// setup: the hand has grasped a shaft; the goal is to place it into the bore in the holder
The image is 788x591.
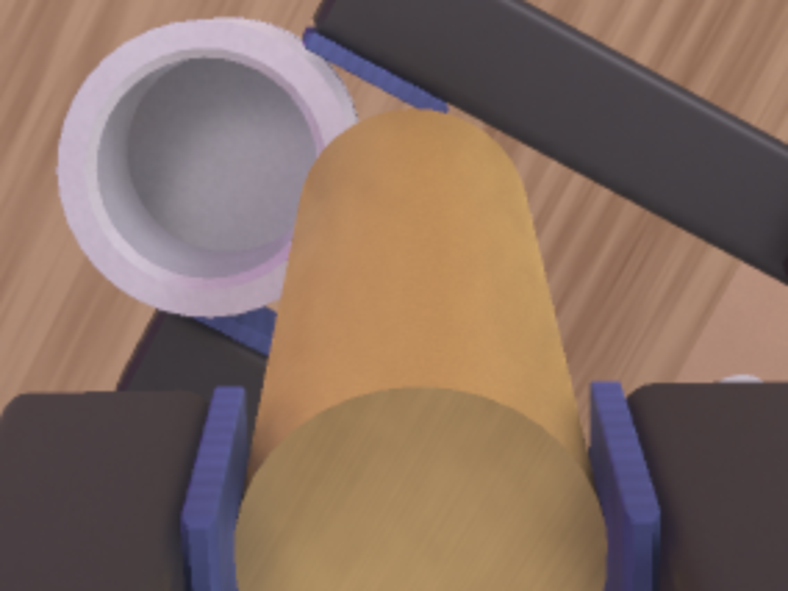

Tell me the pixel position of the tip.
[413, 220]
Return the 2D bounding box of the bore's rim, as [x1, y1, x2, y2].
[95, 58, 316, 279]
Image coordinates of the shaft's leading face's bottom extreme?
[412, 326]
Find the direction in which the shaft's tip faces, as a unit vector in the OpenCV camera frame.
[0.03, -0.27, 0.96]
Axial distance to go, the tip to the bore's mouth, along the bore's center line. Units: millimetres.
Can't tell exactly from nearly end-on: roughly 0 to 12 mm. A look from the side would settle it.
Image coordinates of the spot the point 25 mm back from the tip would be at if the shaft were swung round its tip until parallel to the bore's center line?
[413, 263]
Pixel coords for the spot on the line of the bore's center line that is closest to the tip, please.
[197, 176]
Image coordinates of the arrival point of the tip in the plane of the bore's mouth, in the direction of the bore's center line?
[412, 211]
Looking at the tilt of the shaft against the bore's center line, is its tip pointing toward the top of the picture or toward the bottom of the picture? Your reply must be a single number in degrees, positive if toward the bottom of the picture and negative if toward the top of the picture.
-11
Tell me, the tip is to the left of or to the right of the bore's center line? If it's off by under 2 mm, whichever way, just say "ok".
right
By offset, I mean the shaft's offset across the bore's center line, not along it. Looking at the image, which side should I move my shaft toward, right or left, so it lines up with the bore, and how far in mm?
Left, 20.2 mm
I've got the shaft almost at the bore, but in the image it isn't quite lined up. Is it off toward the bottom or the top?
bottom
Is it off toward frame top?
No
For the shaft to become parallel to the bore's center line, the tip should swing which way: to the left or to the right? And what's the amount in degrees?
0 degrees
